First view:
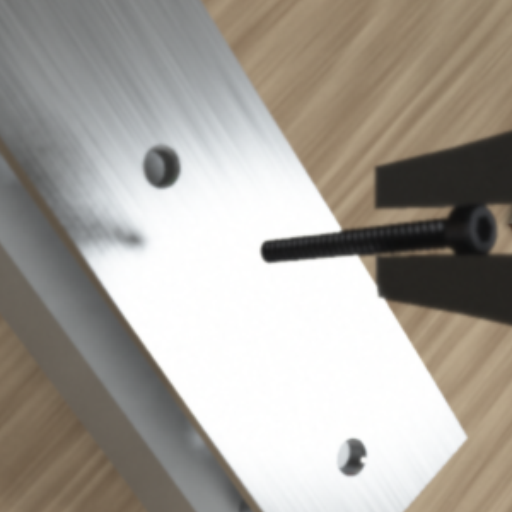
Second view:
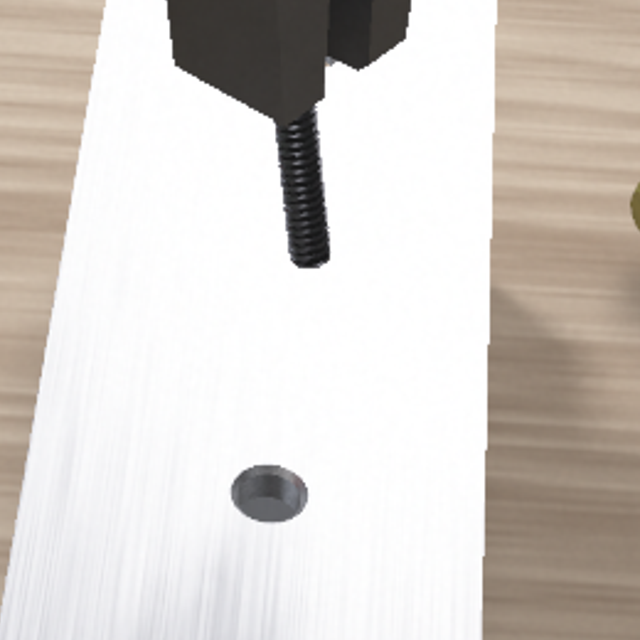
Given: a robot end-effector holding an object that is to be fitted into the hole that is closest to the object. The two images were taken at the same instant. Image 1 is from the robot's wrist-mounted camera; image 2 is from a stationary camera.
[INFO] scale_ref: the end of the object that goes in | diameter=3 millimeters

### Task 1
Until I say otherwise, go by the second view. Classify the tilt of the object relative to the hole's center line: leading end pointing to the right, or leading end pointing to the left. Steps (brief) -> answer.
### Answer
Leading end at (310, 256)
10 mm back along its center line: (298, 144)
If it were straight, that would be at (322, 148)
The difference has a component of 24.6 px to the left
At about 15.16 px/mm, that's 24.6 / 15.16 = 1.6 mm
Its back end leans asin(1.6 / 10) = 9° that way, so its leading end points to the right
Final answer: right

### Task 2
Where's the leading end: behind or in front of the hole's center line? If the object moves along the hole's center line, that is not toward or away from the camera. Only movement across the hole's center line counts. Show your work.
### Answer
The second view: leading end at (310, 256), hole at (269, 493)
The first view: leading end at (267, 251), hole at (161, 167)
Let g be the gap along the axis, d the offset away from the second view's camera, and s the offset to the right in the second view
s ≈ 1.0 mm
In the second view it looks 16.2 mm out along the axis: 0.66 g + 0.75 d = 16.2
In the first view it looks 10.9 mm across the axis (down is positive): 0.88 d + 0.48 s = 10.9
Solving: g = 11.1 mm, d = 11.8 mm
Final answer: behind
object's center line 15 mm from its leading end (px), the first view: (385, 239)
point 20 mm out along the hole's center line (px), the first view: (274, 150)
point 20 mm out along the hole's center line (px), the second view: (292, 282)
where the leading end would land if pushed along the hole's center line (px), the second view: (297, 369)
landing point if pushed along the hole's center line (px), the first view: (207, 252)

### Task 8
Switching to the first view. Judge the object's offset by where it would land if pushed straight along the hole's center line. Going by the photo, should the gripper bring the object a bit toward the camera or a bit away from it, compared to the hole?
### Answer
A bit toward the camera, 5.6 mm.

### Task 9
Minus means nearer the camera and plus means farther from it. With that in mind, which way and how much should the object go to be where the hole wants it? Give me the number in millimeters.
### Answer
-5.6 mm
